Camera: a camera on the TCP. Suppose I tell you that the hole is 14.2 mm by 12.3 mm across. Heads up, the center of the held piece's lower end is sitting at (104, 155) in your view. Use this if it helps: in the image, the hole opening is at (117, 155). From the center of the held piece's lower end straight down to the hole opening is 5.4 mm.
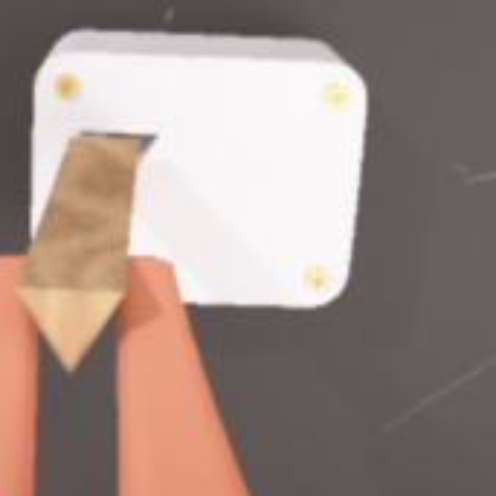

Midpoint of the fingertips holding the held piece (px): (78, 269)
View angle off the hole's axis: 16 degrees
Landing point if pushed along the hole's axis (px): (106, 146)
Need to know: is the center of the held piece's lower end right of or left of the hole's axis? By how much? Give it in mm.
Left, 2.2 mm
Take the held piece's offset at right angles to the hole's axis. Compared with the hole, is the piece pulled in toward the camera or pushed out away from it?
Pulled in
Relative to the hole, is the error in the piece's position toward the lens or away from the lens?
Toward the lens
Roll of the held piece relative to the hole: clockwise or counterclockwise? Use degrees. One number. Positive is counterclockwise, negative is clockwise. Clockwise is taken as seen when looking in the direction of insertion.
2
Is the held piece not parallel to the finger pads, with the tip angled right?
Yes
